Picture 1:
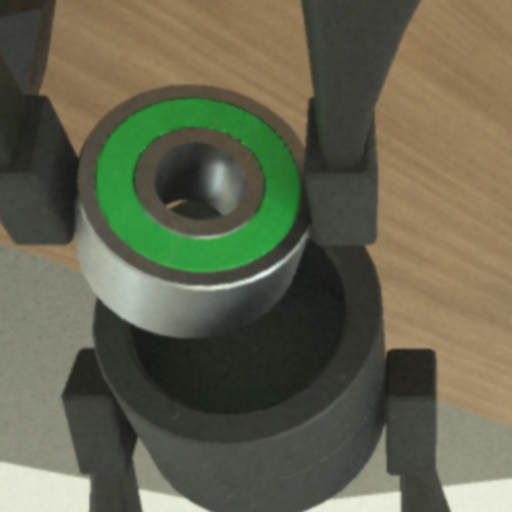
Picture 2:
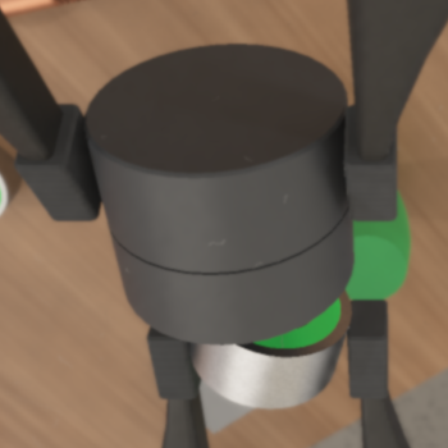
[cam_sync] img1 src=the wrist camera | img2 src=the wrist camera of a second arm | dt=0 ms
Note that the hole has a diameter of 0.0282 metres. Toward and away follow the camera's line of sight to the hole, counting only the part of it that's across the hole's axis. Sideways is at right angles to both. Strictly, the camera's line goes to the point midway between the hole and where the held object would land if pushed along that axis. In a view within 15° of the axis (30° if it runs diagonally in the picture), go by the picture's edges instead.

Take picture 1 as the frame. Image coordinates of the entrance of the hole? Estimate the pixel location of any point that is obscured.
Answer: (237, 307)

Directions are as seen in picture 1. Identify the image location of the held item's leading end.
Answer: (190, 236)

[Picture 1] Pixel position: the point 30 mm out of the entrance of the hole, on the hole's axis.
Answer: (199, 181)

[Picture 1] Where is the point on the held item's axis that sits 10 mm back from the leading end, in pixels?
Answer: (197, 195)

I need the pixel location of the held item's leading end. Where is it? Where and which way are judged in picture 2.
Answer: (276, 299)

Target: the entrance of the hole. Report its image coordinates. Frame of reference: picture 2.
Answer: (241, 263)

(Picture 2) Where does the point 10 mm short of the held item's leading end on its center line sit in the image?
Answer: (267, 339)

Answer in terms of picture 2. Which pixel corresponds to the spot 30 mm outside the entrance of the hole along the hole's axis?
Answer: (258, 386)

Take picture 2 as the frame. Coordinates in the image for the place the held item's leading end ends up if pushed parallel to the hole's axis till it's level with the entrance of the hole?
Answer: (271, 248)

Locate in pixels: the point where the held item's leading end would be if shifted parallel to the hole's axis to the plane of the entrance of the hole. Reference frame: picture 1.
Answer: (205, 281)

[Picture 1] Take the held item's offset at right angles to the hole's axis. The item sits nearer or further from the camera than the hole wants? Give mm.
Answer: Further, 5 mm.

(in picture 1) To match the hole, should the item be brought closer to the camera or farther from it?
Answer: Closer

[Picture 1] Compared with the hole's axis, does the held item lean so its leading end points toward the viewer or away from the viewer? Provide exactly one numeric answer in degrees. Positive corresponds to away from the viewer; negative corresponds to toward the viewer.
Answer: 6

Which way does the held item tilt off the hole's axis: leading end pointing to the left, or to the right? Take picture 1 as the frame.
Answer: Left
